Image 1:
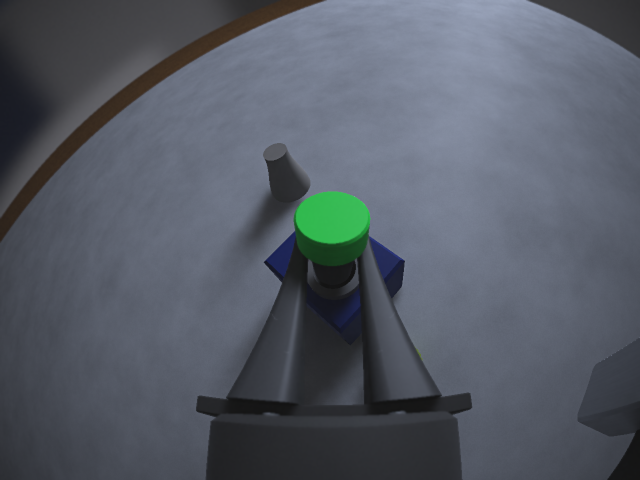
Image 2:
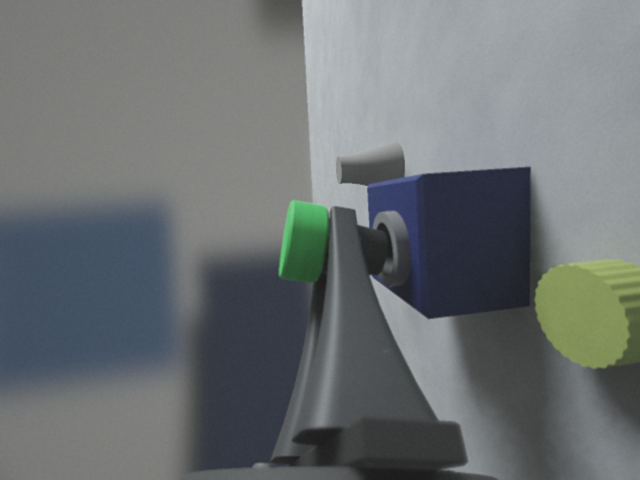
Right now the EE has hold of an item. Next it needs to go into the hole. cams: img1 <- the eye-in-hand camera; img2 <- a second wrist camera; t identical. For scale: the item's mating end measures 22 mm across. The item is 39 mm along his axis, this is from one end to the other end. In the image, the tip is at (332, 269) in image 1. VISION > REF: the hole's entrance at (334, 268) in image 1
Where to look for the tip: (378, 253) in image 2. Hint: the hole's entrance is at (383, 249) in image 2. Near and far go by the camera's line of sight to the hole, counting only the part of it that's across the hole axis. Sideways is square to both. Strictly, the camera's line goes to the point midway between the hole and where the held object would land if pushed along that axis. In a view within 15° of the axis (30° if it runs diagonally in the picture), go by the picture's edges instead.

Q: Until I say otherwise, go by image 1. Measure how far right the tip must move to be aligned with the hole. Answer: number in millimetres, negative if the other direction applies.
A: +0.8
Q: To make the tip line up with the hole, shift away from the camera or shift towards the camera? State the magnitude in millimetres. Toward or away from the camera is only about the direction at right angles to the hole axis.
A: away, 1.3 mm
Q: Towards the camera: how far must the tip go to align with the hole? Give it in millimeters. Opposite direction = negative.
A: -1.3
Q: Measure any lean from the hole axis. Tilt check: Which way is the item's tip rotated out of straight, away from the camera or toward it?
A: The tip is rotated 5.7° toward the camera.
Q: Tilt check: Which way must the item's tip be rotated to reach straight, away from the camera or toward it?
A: The tip must be rotated 5.7° away from the camera.
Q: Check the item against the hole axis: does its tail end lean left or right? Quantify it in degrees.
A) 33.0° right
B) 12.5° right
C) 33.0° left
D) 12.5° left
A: B
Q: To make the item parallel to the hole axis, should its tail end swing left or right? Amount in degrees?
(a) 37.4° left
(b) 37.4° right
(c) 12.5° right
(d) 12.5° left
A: d
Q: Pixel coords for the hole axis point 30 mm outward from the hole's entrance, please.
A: (321, 239)
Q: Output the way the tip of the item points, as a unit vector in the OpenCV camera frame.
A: [0.04, 0.63, 0.77]
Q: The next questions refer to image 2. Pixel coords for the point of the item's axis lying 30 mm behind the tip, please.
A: (306, 242)
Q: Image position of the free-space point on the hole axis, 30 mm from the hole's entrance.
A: (311, 256)
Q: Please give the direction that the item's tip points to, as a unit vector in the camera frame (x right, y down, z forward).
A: [0.98, 0.15, 0.16]
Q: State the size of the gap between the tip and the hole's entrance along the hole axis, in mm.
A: 2.3 mm
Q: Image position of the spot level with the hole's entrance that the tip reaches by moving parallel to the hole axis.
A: (384, 252)
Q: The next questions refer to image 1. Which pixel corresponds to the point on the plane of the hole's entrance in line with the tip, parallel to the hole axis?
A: (333, 271)
